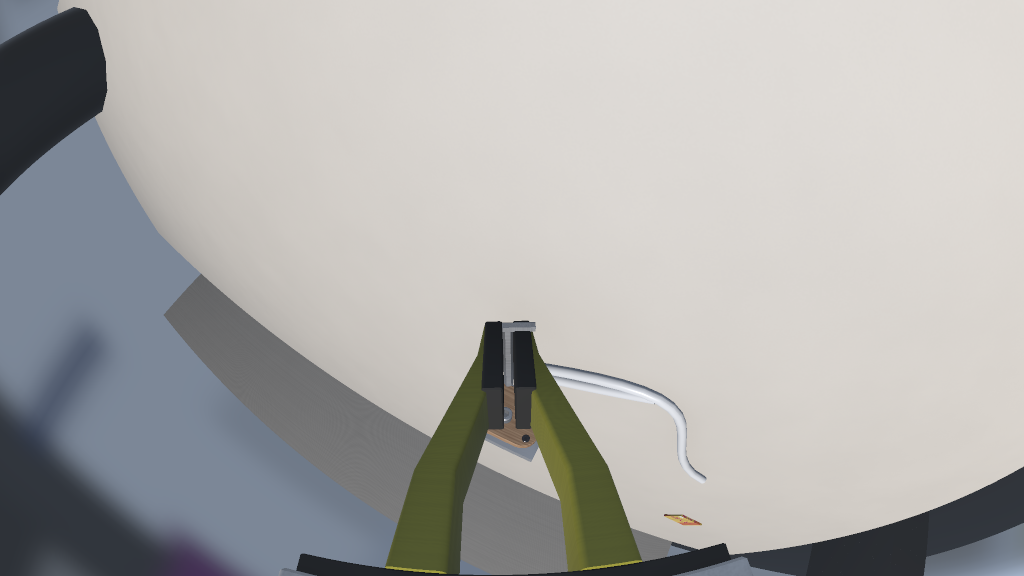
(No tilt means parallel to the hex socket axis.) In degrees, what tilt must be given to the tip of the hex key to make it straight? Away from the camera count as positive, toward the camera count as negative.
+20.9°
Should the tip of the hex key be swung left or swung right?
It should be swung left.
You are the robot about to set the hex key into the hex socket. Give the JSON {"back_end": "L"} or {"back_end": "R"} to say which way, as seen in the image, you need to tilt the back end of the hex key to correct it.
{"back_end": "R"}
